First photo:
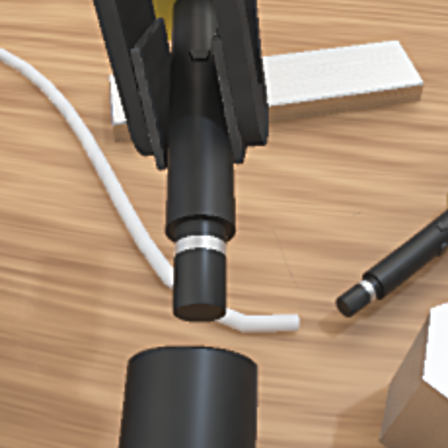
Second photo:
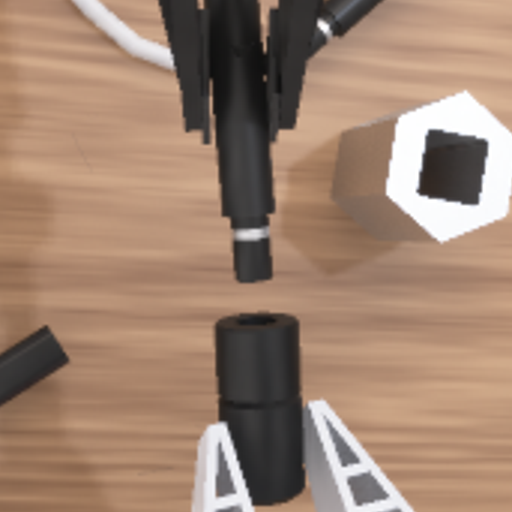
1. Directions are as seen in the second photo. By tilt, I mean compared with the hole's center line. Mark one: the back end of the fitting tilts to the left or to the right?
left
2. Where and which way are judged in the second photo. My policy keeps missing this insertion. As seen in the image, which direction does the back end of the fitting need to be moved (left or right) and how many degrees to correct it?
Right, 2 degrees
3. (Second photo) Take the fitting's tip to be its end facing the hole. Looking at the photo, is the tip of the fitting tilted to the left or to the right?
To the right.
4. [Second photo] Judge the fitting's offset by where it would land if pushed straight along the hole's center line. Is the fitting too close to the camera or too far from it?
Too far
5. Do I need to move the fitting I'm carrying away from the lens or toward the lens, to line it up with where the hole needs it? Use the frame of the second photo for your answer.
I need to move it toward the lens.
